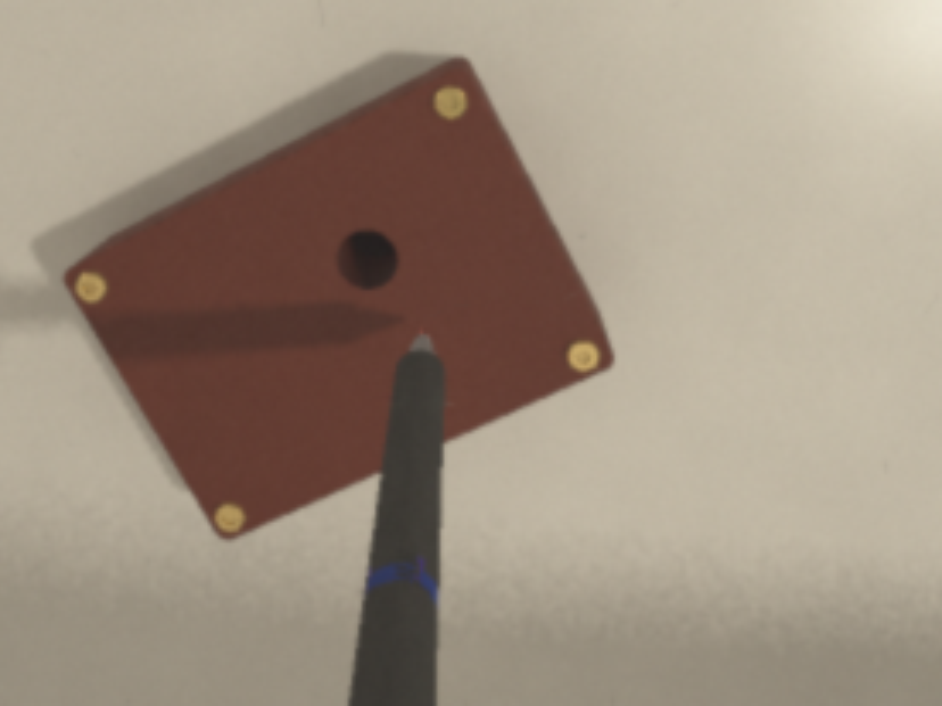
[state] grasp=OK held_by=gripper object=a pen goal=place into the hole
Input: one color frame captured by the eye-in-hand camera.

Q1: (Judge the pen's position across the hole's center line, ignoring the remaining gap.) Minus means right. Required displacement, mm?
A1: 14 mm

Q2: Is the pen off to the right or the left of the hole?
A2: It's off to the right.

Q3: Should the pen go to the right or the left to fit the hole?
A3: It should go to the left.

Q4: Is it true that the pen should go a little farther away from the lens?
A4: No

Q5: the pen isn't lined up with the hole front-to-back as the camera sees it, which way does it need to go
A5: forward, toward the camera

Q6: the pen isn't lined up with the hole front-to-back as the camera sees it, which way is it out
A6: back, away from the camera
